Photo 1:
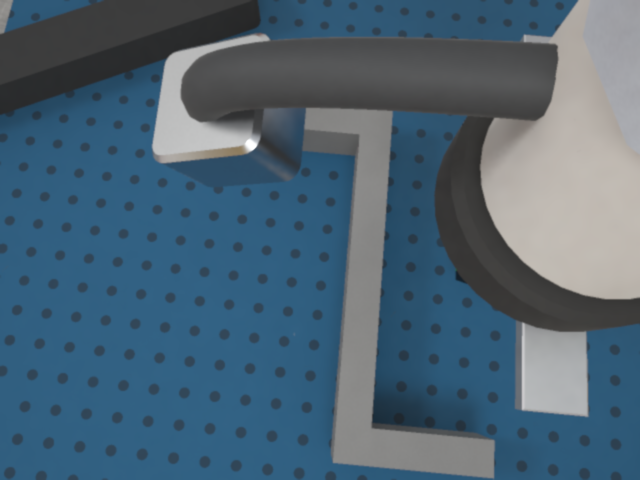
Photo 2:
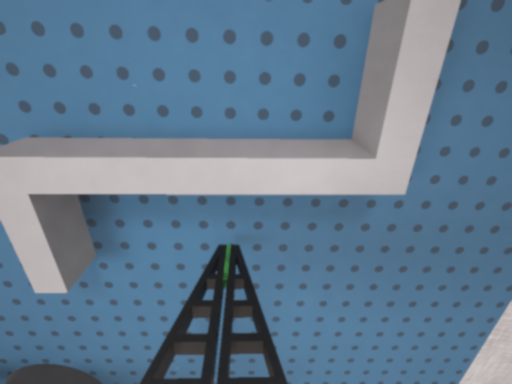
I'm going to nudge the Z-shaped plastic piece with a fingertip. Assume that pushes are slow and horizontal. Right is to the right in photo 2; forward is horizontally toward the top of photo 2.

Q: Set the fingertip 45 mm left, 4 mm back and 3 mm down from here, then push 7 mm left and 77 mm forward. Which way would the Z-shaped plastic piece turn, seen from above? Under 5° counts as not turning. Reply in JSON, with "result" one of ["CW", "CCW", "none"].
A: {"result": "CW"}
